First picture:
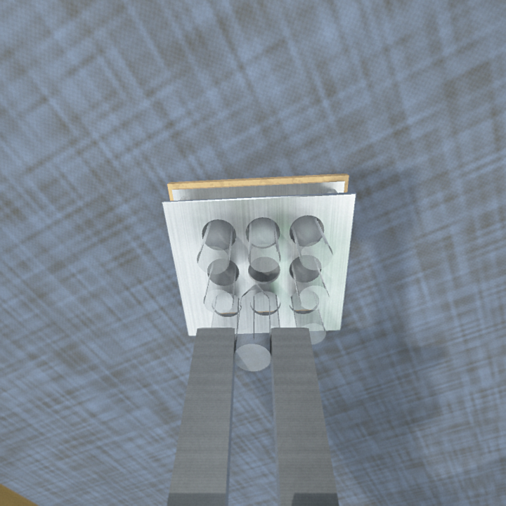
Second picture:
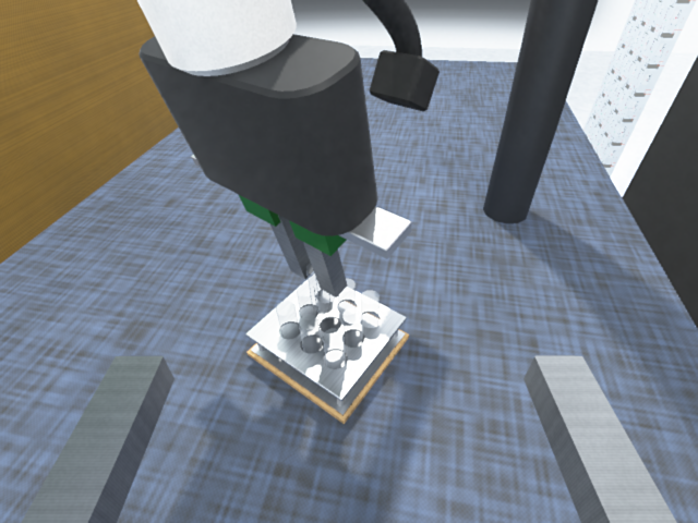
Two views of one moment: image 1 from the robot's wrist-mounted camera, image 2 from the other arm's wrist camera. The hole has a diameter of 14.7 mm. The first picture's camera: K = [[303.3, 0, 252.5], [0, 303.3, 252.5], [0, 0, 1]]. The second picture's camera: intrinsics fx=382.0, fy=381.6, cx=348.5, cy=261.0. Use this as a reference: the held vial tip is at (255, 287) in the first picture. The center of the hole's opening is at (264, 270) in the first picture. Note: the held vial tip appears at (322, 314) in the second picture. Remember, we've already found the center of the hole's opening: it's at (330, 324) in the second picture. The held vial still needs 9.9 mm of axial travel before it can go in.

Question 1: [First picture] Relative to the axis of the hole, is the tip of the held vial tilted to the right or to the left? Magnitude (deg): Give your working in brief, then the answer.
Tip at (255, 287)
30 mm back along its center line: (253, 336)
If it were straight, that would be at (256, 337)
The difference has a component of 3.0 px to the left
At about 2.91 px/mm, that's 3.0 / 2.91 = 1.0 mm
Its rear end leans asin(1.0 / 30) = 2° that way, so its tip points to the right
So: 2° right

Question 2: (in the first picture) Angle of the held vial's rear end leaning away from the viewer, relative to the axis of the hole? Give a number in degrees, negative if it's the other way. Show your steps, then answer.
If it were straight, the held vial would be seen about 35° from end-on
It's seen about 34° from end-on
Its rear end leans 35 - 34 = 1° toward the viewer, so its tip points away from the viewer
So: -1

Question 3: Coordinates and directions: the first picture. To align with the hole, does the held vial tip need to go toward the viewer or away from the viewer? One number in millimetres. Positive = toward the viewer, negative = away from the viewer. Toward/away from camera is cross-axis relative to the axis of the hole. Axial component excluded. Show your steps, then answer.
The first picture: tip at (255, 287), hole at (264, 270)
The second picture: tip at (322, 314), hole at (330, 324)
Let g be the gap along the axis, d the offset away from the first picture's camera, and s the offset to the right in the first picture
s ≈ -4.0 mm
In the first picture it looks 6.9 mm out along the axis: 0.52 g + 0.85 d + 0.02 s = 6.9
In the second picture it looks 7.2 mm out along the axis: 0.63 g - 0.57 d - 0.53 s = 7.2
Solving: g = 10.0 mm, d = 2.1 mm
So: +2.1

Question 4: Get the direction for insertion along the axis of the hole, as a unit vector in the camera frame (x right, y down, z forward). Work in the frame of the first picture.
[0.00, -0.47, 0.88]

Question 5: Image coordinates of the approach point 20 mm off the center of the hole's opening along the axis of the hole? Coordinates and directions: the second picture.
(328, 304)

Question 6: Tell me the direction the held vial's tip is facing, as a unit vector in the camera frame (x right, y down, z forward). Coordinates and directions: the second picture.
[0.05, 0.76, 0.65]

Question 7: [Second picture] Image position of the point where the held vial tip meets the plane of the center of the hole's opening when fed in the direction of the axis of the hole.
(323, 323)

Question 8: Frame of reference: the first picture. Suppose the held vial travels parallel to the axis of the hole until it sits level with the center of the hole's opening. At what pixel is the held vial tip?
(255, 274)
